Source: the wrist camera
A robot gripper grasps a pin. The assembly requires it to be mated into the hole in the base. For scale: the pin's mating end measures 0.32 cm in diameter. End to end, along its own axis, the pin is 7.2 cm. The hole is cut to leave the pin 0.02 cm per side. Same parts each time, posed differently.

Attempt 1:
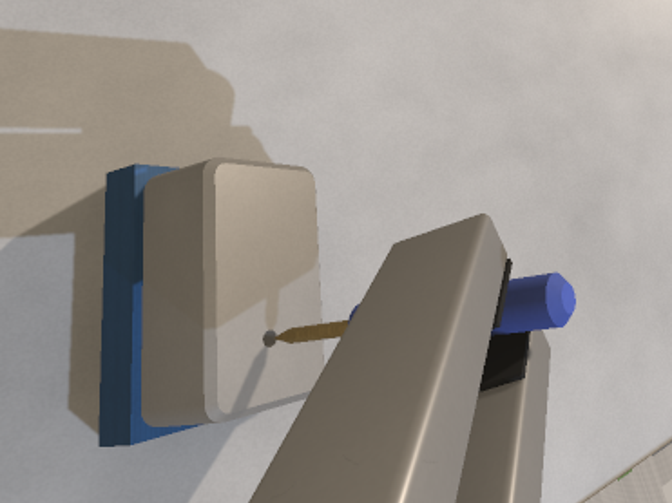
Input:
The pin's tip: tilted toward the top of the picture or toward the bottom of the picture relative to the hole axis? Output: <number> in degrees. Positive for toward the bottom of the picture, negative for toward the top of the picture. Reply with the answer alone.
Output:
0

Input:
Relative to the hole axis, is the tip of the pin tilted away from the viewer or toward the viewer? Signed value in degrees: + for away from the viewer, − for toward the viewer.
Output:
0

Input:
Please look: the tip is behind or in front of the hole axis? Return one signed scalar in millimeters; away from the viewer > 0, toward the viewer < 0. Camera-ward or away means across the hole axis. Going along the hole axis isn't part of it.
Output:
0.0
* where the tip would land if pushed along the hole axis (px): x=270, y=338

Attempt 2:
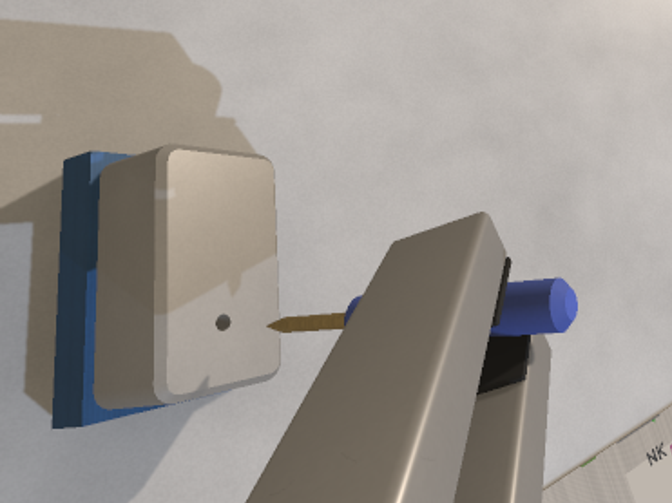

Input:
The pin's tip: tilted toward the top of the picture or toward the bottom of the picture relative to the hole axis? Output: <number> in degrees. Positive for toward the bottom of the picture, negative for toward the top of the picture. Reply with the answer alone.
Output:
-3

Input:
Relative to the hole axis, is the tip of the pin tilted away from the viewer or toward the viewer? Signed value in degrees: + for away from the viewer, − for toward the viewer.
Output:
-2

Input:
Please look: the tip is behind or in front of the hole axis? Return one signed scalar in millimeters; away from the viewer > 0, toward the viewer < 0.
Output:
+1.4
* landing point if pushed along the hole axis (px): x=229, y=331

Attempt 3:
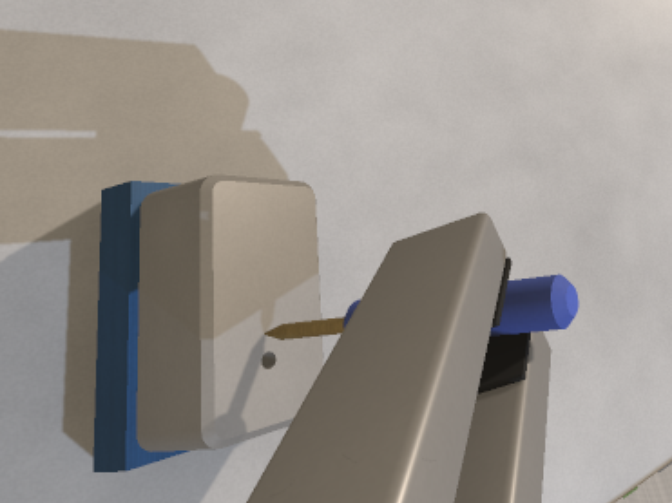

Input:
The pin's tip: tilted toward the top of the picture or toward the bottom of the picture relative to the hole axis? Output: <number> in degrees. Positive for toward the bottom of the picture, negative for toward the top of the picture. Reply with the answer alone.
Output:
-1

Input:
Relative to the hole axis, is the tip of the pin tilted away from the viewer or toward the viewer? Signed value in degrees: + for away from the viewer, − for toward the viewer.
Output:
-3
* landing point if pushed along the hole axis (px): x=264, y=333

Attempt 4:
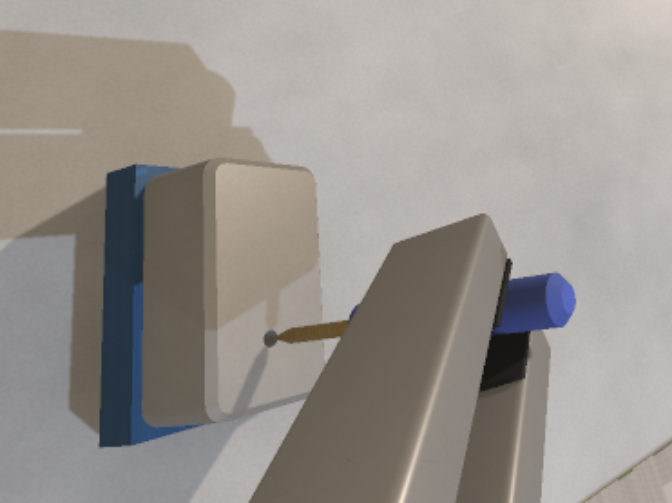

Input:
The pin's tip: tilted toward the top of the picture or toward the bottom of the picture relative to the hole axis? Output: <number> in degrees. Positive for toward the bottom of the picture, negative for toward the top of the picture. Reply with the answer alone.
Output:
0

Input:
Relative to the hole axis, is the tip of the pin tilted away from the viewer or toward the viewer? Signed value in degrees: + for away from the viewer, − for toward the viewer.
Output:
0

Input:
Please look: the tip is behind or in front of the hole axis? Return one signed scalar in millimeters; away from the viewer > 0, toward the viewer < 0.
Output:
0.0
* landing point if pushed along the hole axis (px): x=270, y=338

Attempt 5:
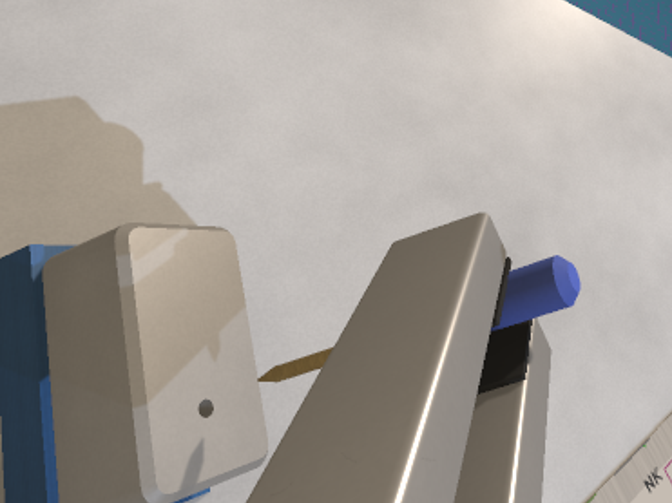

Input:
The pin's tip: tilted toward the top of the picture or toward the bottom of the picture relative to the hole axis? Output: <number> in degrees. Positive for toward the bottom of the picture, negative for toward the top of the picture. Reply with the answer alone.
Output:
-2

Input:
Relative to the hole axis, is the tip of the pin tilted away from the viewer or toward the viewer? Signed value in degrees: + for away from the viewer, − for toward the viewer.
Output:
+1

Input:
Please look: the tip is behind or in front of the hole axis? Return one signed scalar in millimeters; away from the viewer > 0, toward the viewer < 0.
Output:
+3.1
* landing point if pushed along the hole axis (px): x=216, y=395

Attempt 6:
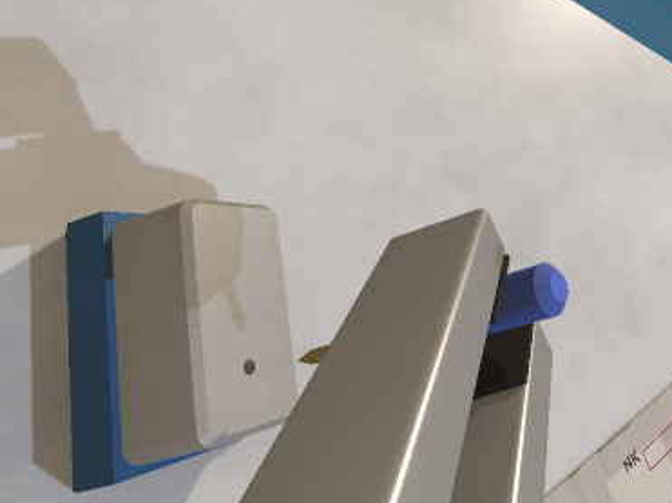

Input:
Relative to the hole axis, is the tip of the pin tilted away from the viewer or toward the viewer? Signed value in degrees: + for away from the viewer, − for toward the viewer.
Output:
+15

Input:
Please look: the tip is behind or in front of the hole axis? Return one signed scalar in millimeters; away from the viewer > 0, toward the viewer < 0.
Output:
-1.9
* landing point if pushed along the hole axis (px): x=244, y=375

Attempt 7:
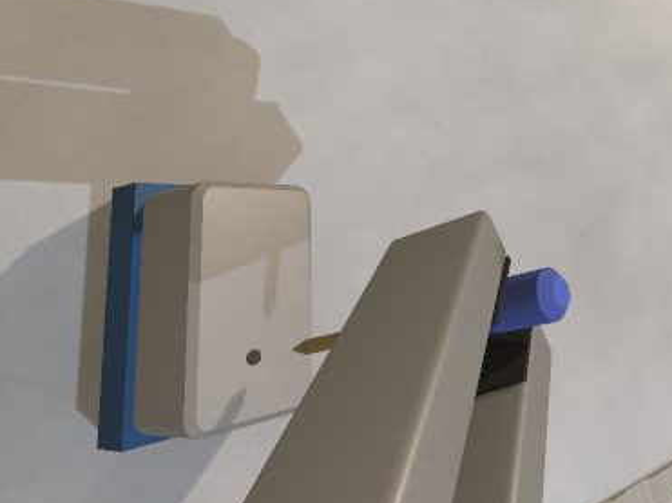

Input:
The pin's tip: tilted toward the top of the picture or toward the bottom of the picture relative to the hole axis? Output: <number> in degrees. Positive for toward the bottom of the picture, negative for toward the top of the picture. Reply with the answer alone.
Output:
+7

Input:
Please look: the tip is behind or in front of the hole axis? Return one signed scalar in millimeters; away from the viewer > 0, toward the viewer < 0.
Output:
+2.4
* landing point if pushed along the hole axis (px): x=264, y=350

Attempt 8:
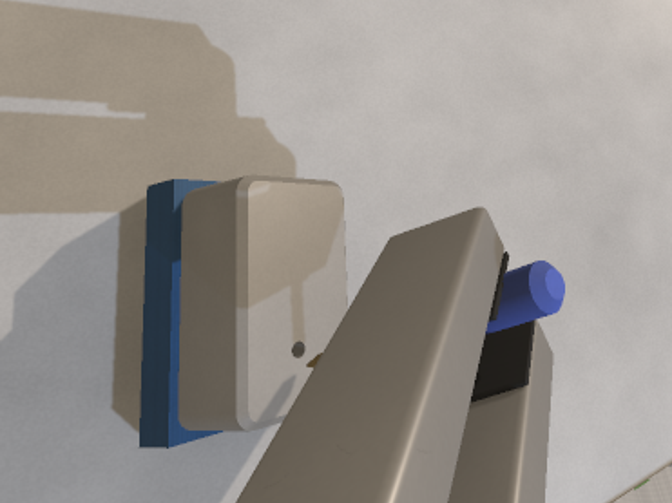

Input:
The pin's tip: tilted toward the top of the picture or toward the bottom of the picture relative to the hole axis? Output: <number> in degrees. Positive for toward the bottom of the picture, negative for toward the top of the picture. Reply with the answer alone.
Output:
+9

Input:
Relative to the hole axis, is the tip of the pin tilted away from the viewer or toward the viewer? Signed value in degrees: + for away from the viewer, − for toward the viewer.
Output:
+7
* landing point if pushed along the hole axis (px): x=299, y=366
